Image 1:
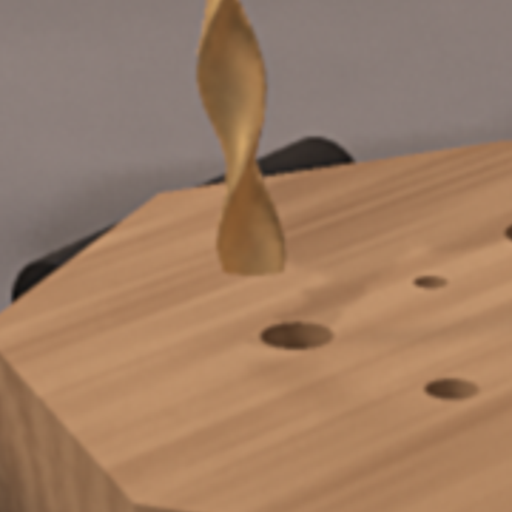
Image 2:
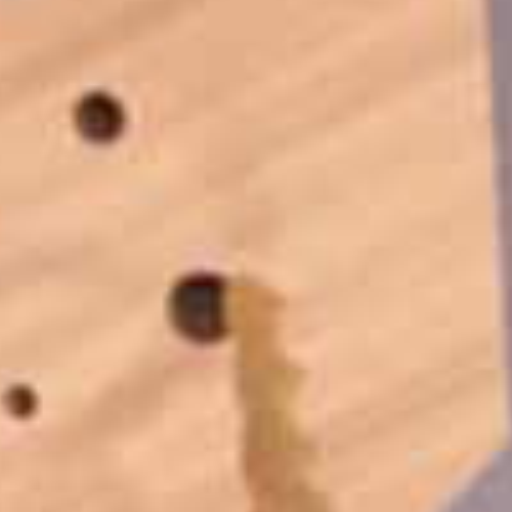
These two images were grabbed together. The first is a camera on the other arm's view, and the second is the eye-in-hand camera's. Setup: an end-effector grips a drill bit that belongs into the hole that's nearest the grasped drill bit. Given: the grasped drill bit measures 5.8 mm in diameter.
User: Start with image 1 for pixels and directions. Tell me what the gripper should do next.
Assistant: Swing the drill bit's rear end 5° right and 4° towards the camera, pivoting on its leading end. Shift the drill bit 3.7 mm right and 4.5 mm away from the camera. Then guide it straight in.
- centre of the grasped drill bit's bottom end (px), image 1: (253, 270)
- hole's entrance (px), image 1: (297, 335)
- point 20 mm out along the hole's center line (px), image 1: (295, 114)
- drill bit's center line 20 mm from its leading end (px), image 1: (226, 36)
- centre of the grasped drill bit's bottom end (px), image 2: (259, 295)
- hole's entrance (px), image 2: (203, 308)
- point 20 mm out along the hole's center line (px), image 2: (191, 375)
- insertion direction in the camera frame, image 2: [-0.01, -0.37, 0.93]
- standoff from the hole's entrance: 7.8 mm
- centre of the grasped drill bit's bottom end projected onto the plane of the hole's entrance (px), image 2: (261, 272)
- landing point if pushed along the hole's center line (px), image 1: (254, 355)
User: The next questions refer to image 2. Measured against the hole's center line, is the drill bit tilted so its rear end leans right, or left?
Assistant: right
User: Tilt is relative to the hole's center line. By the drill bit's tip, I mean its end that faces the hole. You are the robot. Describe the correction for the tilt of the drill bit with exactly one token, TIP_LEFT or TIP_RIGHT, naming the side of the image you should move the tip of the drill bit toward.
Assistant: TIP_RIGHT
